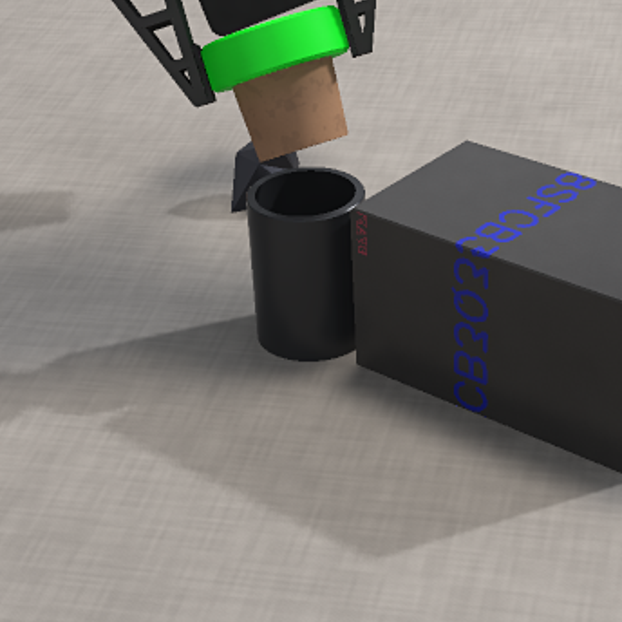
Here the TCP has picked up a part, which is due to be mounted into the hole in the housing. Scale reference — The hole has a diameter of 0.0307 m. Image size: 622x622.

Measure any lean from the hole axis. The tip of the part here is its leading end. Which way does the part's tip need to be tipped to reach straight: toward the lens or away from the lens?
Away from the lens, by 25°.
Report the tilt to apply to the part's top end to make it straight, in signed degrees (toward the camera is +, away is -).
+25°
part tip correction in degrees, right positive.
-13
